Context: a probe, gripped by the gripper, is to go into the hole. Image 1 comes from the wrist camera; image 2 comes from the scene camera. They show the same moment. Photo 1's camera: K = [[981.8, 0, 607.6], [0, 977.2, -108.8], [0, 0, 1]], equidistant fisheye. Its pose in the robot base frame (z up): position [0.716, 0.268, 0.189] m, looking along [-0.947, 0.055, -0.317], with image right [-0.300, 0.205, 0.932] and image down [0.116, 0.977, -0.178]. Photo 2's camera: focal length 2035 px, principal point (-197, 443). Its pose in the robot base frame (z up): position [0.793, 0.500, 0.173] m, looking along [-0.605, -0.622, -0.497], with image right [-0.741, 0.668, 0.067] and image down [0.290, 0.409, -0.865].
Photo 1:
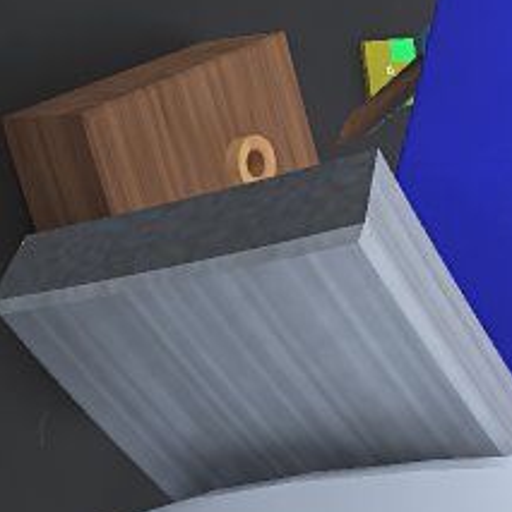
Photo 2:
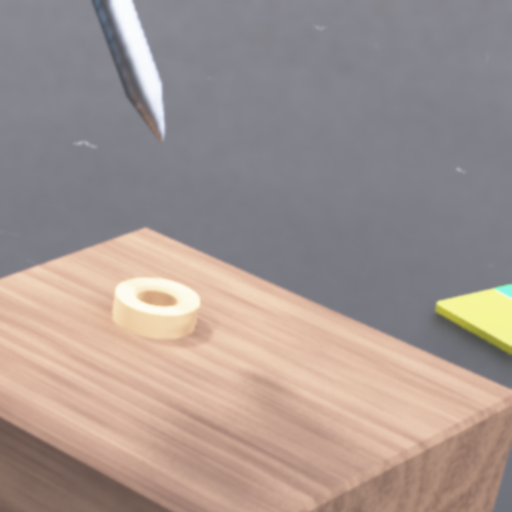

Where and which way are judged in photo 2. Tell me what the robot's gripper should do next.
Swing the probe's rear end 29° right and 8° to the near side, pivoting on its tip. Shift the probe 3.3 mm right and 2.2 mm to the near side. Then slide it straight in.
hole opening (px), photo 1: (257, 163)
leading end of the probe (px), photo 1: (338, 143)
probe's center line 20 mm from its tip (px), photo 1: (385, 102)
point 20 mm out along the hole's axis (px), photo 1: (324, 160)
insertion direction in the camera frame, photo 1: [-0.93, 0.18, 0.32]
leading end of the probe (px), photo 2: (162, 141)
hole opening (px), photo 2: (157, 296)
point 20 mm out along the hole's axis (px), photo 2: (177, 180)
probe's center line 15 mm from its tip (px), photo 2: (129, 50)
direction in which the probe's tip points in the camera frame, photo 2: [0.38, 0.89, 0.25]
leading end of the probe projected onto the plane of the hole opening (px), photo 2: (138, 287)
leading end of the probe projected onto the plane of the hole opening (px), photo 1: (252, 148)
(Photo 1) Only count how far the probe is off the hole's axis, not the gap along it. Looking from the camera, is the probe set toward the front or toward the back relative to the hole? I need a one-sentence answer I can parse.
It is set toward the front.
